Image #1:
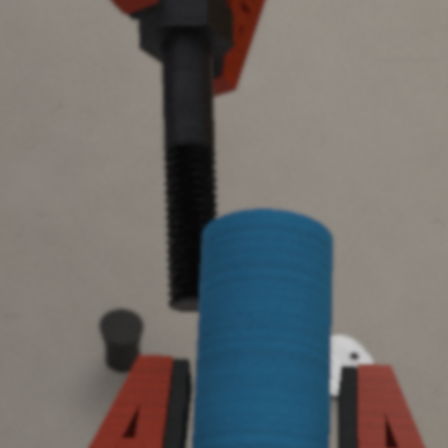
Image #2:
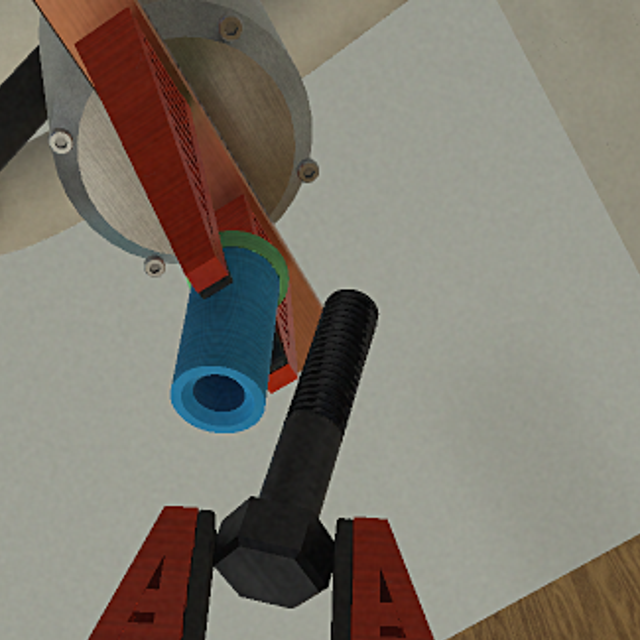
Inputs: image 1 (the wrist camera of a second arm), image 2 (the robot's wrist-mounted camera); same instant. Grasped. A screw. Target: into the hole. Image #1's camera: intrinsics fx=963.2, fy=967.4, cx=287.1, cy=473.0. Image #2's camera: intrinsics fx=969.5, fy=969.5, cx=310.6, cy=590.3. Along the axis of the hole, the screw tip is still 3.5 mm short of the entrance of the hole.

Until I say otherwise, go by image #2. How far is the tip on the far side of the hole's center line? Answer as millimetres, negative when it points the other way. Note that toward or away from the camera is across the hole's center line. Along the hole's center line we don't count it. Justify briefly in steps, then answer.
Image #2: tip at (352, 310), hole at (217, 401)
Image #1: tip at (194, 307), hole at (268, 240)
Let g be the gap along the axis, d the offset away from image #2's camera, and s the offset to the right in image #2
s ≈ 18.5 mm
In image #2 it looks -15.6 mm out along the axis: 0.73 g + 0.68 d - 0.05 s = -15.6
In image #1 it looks -10.6 mm across the axis (right is positive): 0.83 d + 0.56 s = -10.6
Solving: g = 3.4 mm, d = -25.3 mm
Answer: -25.3
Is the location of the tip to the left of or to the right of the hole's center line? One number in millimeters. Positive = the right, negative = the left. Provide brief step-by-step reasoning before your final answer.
Tip at (352, 310), hole at (217, 401)
Gap along the axis ≈ 3.5 mm
Pushed straight in, it lands at (353, 293)
Its miss has a component of 121.6 px to the right
Scale that way ≈ 6.58 px/mm
Offset = 121.6 / 6.58 = 18.5 mm
Answer: +18.5
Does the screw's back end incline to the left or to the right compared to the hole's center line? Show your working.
Tip at (352, 310)
30 mm back along its center line: (299, 473)
If it were straight, that would be at (342, 475)
The difference has a component of 41.9 px to the left
At about 8.09 px/mm, that's 41.9 / 8.09 = 5.2 mm
Its back end leans asin(5.2 / 30) = 10° that way, so its tip points to the right
Answer: Left
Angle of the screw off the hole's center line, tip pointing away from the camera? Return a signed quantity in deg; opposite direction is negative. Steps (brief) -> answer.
If it were straight, the screw would be seen about 41° from end-on
It's seen about 43° from end-on
Its back end leans 43 - 41 = 2° further from the camera, so its tip points nearer to the camera
Answer: -2
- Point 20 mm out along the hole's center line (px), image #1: (273, 90)
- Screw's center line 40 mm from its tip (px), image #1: (186, 44)
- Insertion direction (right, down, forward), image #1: [-0.03, 0.97, -0.23]
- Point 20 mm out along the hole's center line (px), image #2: (202, 497)
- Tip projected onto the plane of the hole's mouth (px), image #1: (193, 329)
